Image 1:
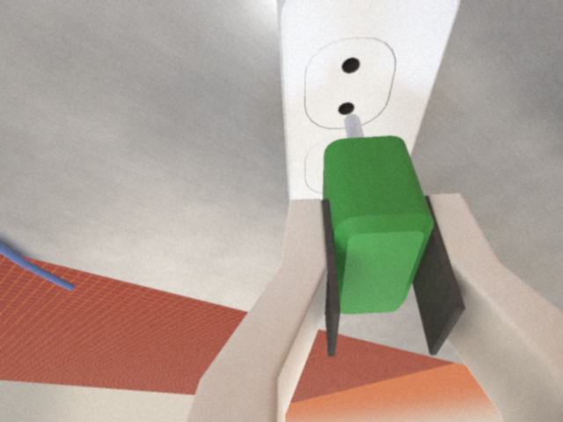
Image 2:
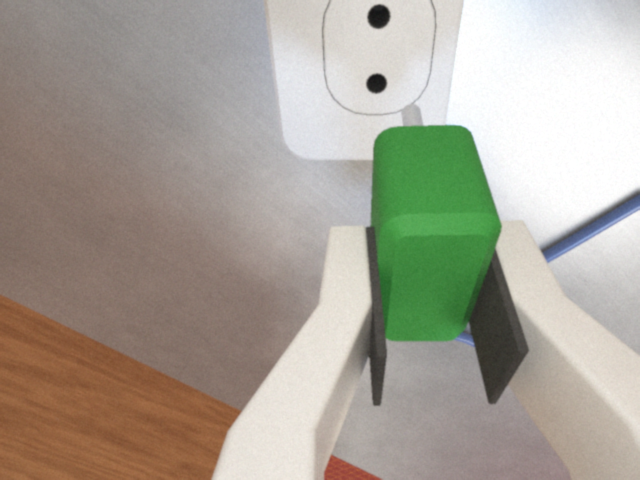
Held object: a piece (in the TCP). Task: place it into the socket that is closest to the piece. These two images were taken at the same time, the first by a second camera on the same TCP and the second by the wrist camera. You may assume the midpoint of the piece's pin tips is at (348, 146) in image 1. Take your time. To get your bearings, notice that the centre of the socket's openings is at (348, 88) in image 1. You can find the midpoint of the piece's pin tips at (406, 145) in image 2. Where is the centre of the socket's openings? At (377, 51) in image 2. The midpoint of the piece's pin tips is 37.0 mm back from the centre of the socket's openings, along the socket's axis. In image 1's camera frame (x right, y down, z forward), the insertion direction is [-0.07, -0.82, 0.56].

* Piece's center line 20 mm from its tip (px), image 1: (359, 197)
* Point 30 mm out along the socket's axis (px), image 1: (364, 149)
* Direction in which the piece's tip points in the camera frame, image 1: [-0.02, -0.76, 0.66]
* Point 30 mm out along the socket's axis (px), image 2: (379, 96)
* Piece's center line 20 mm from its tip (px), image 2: (415, 202)
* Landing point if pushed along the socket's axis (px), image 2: (399, 82)
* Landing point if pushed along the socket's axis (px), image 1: (330, 67)
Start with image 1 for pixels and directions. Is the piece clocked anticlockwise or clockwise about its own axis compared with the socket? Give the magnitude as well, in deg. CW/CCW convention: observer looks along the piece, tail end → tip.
0 deg
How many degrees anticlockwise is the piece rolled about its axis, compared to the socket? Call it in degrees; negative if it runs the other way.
0
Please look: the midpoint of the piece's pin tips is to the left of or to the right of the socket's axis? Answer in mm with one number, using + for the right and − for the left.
-4.2
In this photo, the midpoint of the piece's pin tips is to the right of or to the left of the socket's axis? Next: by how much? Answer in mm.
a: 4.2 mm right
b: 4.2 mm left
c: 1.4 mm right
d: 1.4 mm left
b
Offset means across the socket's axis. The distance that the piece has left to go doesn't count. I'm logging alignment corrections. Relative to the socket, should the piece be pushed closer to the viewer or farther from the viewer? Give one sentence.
It should be pushed farther from the viewer.
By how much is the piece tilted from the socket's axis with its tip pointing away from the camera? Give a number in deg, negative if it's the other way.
7
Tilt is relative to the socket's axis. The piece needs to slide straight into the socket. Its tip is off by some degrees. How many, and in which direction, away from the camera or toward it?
7 degrees, away from the camera.
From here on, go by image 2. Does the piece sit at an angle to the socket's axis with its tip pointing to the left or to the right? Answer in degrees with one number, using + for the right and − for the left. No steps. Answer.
-1
